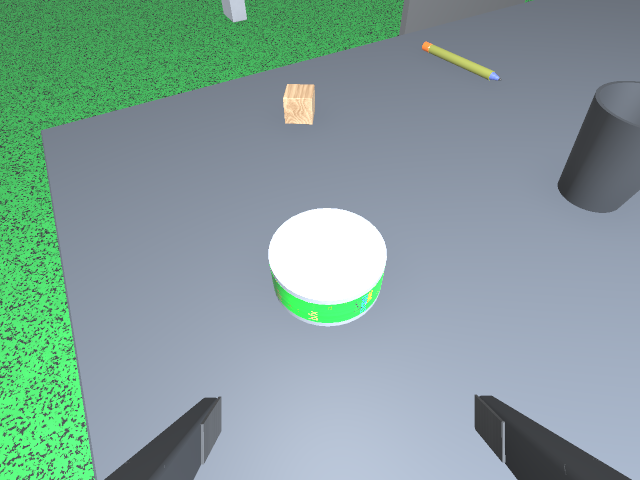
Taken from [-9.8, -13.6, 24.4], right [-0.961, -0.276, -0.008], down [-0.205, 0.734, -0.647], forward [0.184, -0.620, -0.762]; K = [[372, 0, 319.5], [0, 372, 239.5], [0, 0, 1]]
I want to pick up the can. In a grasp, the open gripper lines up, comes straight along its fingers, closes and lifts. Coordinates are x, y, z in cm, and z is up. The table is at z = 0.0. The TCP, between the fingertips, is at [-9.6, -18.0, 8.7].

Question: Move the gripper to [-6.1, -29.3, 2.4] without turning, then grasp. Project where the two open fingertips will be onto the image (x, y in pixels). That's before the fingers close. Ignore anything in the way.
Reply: [263, 266] and [400, 265]

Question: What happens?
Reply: It's held firmly, and lifts cleanly.

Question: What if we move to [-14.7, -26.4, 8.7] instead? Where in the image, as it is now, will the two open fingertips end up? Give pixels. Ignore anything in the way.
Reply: [385, 273] and [581, 272]

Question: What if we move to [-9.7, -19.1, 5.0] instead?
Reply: [249, 414] and [453, 412]

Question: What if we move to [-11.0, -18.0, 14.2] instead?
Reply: [226, 370] and [588, 367]

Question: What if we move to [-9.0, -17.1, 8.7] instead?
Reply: [197, 432] and [457, 431]

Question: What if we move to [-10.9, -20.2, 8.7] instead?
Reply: [271, 368] and [505, 366]

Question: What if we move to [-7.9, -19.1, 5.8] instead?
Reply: [212, 397] and [419, 395]

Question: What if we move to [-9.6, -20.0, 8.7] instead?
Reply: [241, 366] and [475, 365]
